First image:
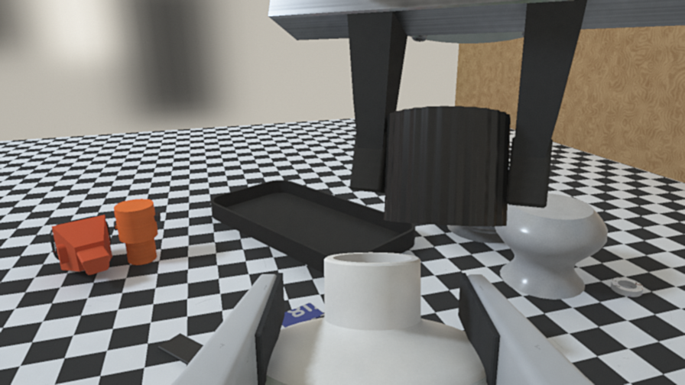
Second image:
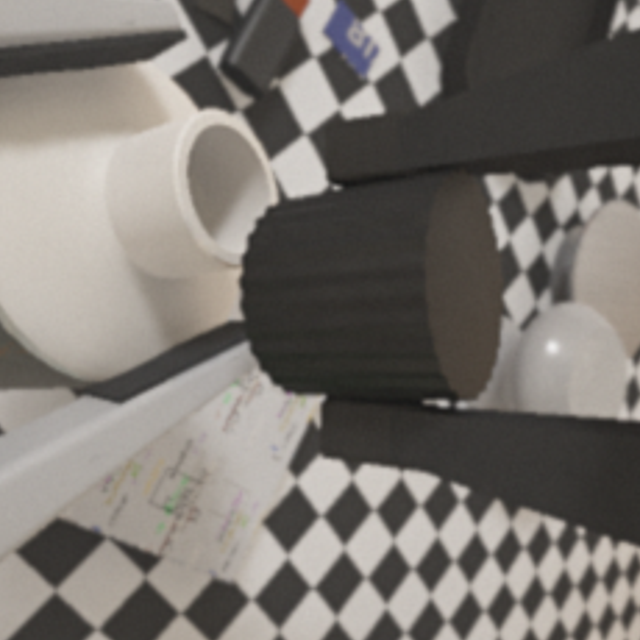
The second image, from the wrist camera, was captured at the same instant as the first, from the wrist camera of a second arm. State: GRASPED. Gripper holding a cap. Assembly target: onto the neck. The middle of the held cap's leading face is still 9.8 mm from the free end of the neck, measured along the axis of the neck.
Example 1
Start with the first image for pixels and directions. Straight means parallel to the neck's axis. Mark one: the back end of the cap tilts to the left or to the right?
right
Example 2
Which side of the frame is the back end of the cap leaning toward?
Right
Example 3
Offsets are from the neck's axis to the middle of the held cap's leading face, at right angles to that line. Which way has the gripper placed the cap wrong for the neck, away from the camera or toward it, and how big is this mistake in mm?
Toward the camera, 1.1 mm.
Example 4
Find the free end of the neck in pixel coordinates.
(372, 257)
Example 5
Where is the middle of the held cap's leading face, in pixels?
(443, 222)
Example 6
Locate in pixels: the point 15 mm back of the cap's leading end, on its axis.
(445, 166)
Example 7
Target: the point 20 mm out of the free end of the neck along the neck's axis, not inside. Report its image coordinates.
(371, 184)
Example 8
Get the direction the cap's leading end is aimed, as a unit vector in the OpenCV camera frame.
[-0.04, 1.00, -0.01]
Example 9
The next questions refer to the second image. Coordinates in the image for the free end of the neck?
(233, 189)
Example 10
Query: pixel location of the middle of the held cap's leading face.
(300, 297)
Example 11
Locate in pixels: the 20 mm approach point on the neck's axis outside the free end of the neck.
(335, 163)
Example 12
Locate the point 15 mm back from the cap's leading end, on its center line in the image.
(384, 291)
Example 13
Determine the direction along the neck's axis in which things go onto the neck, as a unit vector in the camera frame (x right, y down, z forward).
[-0.83, 0.07, 0.56]
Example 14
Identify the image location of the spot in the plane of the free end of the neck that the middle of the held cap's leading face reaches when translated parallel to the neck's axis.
(253, 303)
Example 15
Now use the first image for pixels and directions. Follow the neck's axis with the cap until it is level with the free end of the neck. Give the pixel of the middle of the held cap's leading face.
(443, 259)
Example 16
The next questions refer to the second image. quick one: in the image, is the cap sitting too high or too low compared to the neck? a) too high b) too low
b
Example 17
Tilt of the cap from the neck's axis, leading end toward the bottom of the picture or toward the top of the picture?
Up
